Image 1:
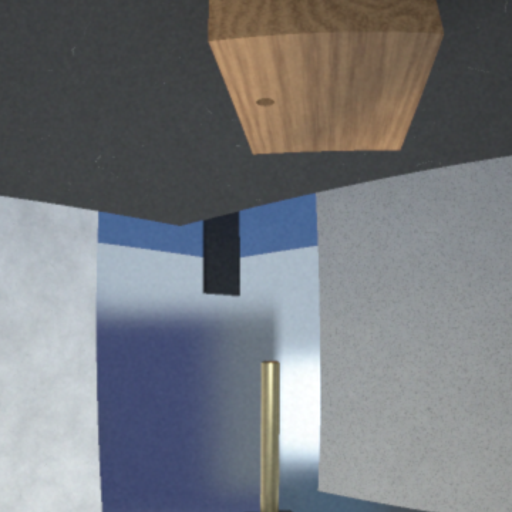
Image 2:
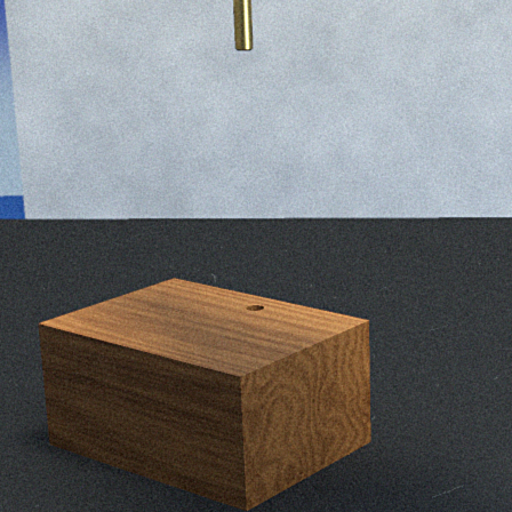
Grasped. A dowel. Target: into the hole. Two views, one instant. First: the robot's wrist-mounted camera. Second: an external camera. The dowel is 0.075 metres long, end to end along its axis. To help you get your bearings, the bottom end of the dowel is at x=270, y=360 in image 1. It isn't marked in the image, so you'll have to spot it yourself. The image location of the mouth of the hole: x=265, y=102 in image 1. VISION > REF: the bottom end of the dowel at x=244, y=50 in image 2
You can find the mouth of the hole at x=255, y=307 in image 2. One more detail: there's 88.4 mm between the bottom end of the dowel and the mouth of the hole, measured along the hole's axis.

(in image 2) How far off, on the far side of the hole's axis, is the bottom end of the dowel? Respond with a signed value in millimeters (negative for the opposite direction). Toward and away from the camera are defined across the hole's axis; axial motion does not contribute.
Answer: 0.1
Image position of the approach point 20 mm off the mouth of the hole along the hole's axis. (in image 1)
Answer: x=267, y=154
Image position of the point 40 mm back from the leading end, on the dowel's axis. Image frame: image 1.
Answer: x=269, y=482
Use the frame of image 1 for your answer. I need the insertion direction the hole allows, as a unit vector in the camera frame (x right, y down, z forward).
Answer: [-0.01, -1.00, 0.02]
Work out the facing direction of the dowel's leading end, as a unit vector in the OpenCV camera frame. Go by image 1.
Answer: [0.00, -1.00, 0.02]
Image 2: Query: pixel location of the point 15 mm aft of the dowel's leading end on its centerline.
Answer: x=242, y=3
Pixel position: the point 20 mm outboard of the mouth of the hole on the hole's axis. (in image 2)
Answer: x=252, y=252
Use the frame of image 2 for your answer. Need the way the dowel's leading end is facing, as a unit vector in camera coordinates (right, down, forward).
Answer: [0.01, 0.95, 0.30]
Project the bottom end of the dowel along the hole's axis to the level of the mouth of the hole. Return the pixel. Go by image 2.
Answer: x=255, y=307
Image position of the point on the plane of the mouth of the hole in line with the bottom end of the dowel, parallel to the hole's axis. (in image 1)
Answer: x=265, y=102
